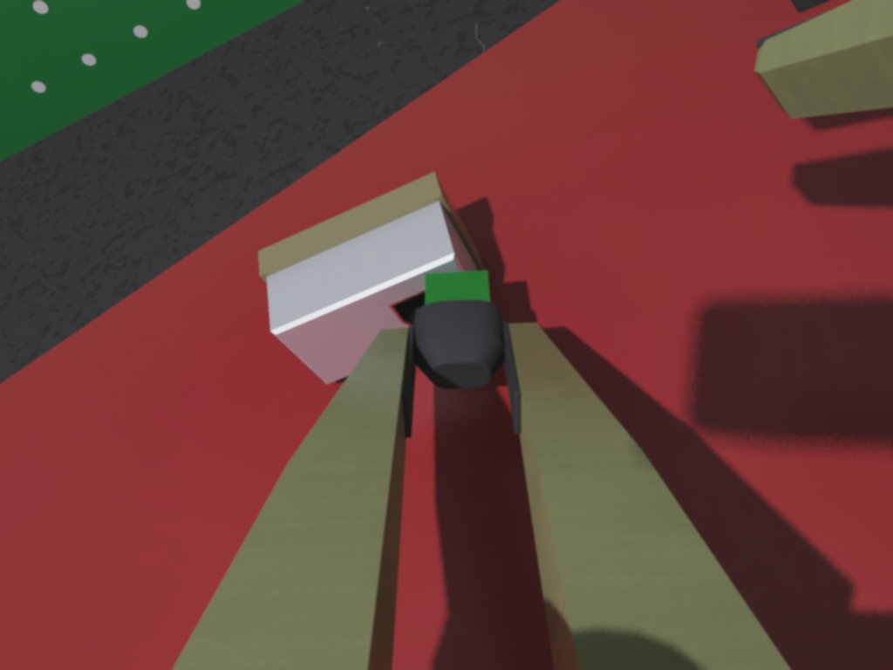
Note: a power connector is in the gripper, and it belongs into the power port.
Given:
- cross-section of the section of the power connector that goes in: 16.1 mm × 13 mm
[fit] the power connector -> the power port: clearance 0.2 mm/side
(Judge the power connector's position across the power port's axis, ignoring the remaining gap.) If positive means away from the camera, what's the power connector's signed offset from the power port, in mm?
-7.1 mm

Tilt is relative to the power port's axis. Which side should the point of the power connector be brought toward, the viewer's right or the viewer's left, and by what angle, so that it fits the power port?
The viewer's left, 10.1°

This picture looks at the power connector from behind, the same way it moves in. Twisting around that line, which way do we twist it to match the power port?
Counterclockwise.

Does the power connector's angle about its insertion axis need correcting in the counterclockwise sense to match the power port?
Yes.

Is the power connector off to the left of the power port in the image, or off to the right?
It's off to the right.

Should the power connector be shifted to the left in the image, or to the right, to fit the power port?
It should be shifted to the left.

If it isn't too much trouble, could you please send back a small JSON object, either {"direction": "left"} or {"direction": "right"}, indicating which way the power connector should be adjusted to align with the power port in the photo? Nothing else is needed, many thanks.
{"direction": "left"}
